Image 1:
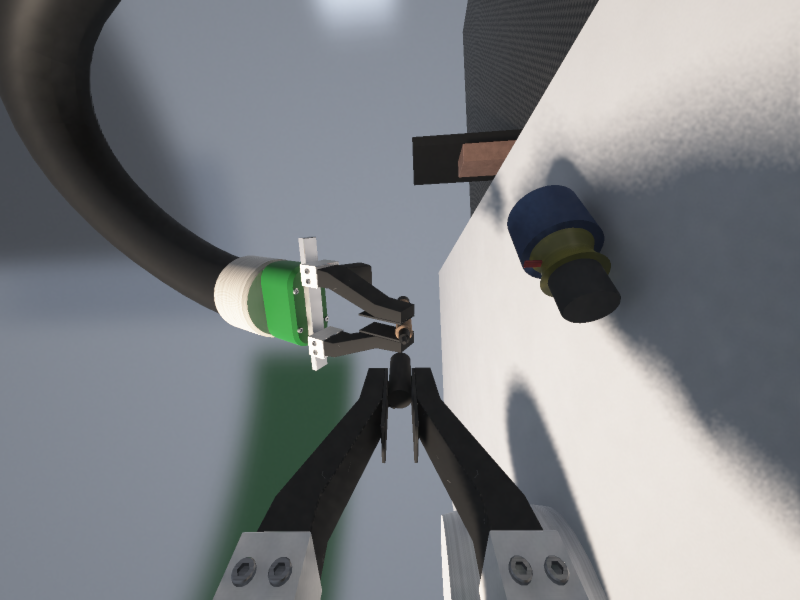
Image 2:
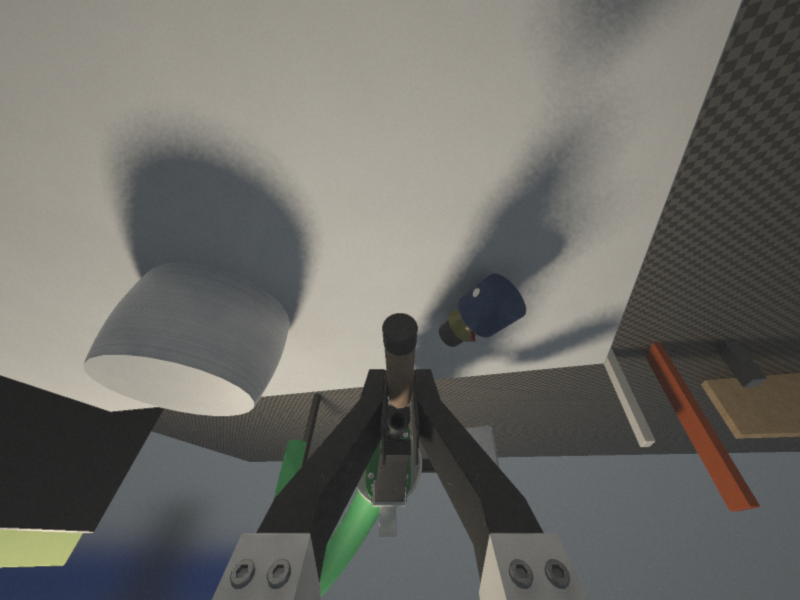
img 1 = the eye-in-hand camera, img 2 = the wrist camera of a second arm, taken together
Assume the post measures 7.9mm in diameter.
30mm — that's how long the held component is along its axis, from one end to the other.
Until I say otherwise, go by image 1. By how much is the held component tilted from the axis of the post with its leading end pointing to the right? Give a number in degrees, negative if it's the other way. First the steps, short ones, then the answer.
Leading end at (400, 360)
30 mm back along its center line: (399, 399)
If it were straight, that would be at (400, 392)
The difference has a component of 1.1 px to the left
At about 2.13 px/mm, that's 1.1 / 2.13 = 0.5 mm
Its tail end leans asin(0.5 / 30) = 1° that way, so its leading end points to the right
Answer: +1
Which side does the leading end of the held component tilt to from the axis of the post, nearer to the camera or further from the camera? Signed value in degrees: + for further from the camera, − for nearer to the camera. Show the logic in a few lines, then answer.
If it were straight, the held component would be seen about 30° from end-on
It's seen about 37° from end-on
Its tail end leans 37 - 30 = 7° further from the camera, so its leading end points nearer to the camera
Answer: -7
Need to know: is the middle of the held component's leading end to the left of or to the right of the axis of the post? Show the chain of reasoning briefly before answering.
Leading end at (400, 360), post at (404, 342)
Gap along the axis ≈ 20.0 mm
Pushed straight on, it lands at (400, 344)
Its miss has a component of 4.0 px to the left
Scale that way ≈ 1.58 px/mm
Offset = 4.0 / 1.58 = 2.5 mm
Answer: Left
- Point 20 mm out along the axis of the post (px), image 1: (404, 358)
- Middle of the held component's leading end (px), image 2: (398, 420)
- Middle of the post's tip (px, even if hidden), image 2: (399, 405)
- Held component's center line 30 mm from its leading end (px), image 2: (392, 432)
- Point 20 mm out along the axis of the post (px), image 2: (399, 416)
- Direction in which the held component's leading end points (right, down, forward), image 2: [0.12, -0.61, -0.78]
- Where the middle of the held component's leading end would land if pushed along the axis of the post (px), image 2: (397, 410)
